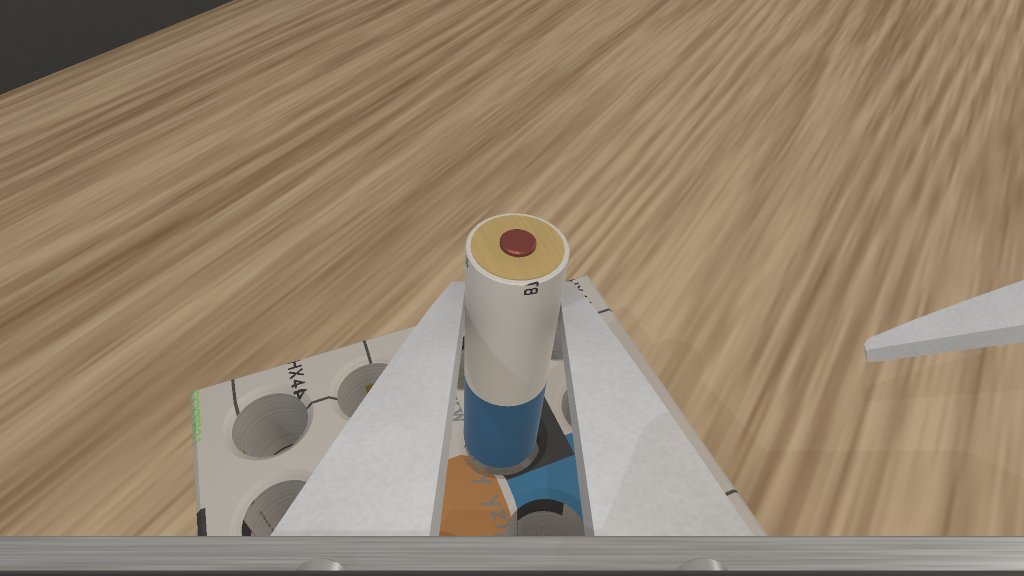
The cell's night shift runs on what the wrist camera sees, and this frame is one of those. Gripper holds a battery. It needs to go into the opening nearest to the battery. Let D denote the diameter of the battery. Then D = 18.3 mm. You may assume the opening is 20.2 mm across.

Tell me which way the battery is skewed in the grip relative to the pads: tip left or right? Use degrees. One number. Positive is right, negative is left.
-3.5
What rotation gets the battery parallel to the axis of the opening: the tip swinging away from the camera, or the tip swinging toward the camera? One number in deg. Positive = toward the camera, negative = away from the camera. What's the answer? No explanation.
+1.1
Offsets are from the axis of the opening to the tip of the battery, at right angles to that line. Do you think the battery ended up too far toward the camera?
Yes
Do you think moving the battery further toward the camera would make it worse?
Yes
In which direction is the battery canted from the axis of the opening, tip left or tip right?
Left
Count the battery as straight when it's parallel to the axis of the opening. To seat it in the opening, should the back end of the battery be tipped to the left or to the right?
left
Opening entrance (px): [502, 436]
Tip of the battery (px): [500, 434]
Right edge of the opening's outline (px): [540, 435]
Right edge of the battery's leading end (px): [536, 434]
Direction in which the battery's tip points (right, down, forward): [-0.06, 0.68, 0.73]
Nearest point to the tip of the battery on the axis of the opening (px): [502, 419]
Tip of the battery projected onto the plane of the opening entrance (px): [500, 451]
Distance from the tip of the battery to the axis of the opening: 4 mm
